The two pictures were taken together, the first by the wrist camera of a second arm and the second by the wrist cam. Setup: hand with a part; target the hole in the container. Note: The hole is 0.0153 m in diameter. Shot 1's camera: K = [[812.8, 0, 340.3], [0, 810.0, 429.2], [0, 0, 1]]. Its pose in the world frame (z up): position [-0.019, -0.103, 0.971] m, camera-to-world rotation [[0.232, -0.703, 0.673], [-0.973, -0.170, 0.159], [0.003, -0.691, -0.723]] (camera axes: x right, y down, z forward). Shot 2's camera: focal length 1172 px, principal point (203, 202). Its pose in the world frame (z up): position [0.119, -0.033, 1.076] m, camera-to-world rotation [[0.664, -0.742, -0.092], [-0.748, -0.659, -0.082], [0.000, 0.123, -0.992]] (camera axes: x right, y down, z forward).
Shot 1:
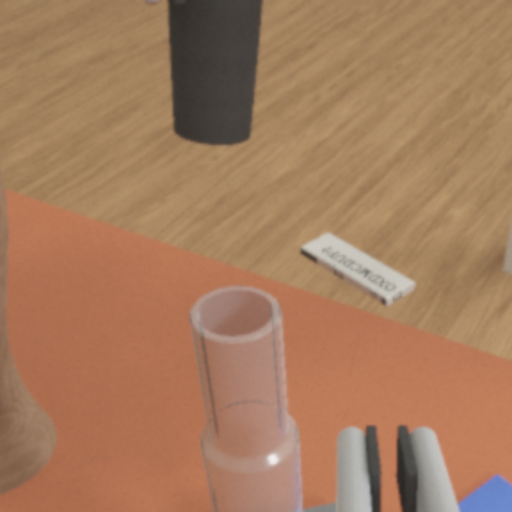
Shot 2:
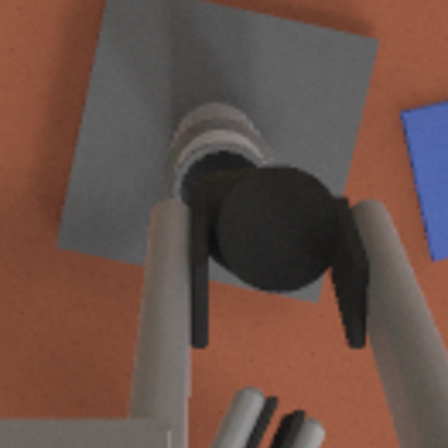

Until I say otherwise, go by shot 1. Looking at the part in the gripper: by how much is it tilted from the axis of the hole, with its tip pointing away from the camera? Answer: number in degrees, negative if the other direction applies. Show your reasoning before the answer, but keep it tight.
Tip at (212, 132)
10 mm back along its center line: (213, 70)
If it were straight, that would be at (205, 72)
The difference has a component of 3.3 px farther from the camera
At about 2.55 px/mm, that's 3.3 / 2.55 = 1.3 mm
Its rear end leans asin(1.3 / 10) = 7° that way, so its tip points closer to the camera
Final answer: -7

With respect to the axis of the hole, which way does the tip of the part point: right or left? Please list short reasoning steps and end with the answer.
Tip at (212, 132)
10 mm back along its center line: (213, 70)
If it were straight, that would be at (205, 72)
The difference has a component of 8.6 px right
At about 6.22 px/mm, that's 8.6 / 6.22 = 1.4 mm
Its rear end leans asin(1.4 / 10) = 8° that way, so its tip points left
Final answer: left

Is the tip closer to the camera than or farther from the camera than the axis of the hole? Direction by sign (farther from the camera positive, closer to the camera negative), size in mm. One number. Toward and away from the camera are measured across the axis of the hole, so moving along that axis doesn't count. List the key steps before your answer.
Tip at (212, 132), hole at (235, 312)
Gap along the axis ≈ 37.8 mm
Pushed straight in, it lands at (233, 308)
Its miss has a component of 3.7 px farther from the camera
Scale that way ≈ 3.03 px/mm
Offset = 3.7 / 3.03 = 1.2 mm
Final answer: 1.2

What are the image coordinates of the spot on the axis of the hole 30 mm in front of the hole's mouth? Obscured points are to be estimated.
(219, 177)

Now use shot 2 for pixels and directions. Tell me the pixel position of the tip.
(227, 214)

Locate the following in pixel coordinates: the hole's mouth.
(222, 193)

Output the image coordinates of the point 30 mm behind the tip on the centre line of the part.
(274, 228)

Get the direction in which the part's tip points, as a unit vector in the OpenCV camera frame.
[-0.17, -0.04, 0.98]

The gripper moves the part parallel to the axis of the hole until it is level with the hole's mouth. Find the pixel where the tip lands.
(223, 186)
